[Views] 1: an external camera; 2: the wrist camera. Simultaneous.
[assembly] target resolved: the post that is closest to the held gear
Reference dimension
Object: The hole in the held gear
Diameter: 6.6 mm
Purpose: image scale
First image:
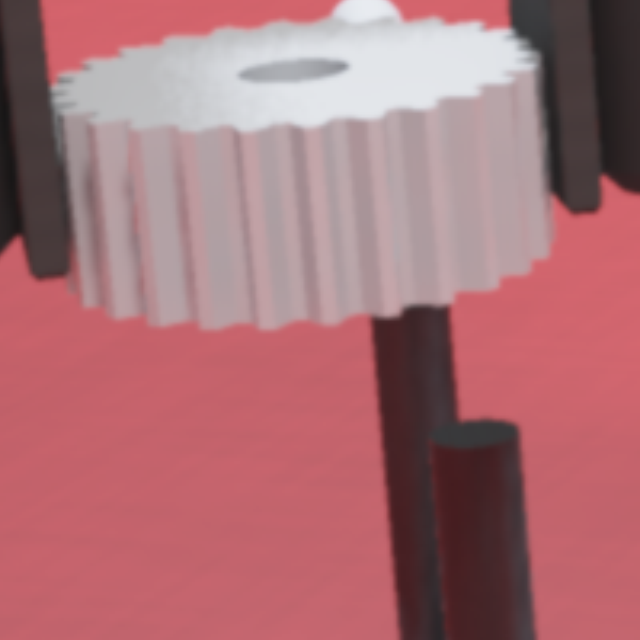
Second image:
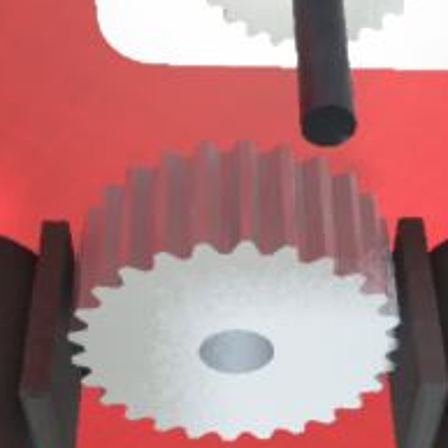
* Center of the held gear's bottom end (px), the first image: (311, 258)
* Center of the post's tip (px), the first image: (474, 432)
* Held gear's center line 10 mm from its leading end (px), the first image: (296, 94)
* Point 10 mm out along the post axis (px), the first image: (461, 277)
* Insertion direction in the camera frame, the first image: [0.06, 0.97, 0.25]
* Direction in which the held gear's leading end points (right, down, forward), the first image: [0.06, 0.97, 0.25]
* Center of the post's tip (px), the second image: (328, 126)
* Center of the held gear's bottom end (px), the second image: (235, 252)
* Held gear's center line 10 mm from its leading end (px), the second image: (236, 338)
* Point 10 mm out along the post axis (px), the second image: (335, 200)
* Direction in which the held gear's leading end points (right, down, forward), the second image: [-0.04, -0.77, 0.63]
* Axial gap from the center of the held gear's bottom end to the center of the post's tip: 0.0133 m
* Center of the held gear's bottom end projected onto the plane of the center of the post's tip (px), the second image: (234, 152)
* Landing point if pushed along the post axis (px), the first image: (331, 470)
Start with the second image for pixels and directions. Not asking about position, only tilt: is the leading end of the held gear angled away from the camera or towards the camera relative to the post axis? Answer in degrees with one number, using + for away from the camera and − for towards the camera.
0
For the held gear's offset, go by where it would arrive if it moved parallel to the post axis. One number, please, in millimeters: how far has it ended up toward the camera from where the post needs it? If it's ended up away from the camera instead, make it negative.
-2.9 mm
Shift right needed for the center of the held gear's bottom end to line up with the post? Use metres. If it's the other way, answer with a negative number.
0.0096
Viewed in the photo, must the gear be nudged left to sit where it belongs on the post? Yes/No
No
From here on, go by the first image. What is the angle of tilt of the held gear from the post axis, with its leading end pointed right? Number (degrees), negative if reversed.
0
